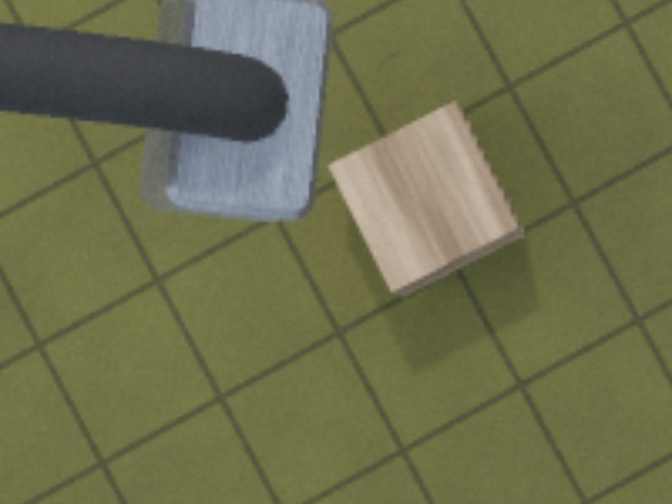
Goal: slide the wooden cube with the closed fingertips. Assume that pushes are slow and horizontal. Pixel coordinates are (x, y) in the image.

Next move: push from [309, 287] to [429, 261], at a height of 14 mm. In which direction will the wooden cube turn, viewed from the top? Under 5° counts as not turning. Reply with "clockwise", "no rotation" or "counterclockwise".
counterclockwise
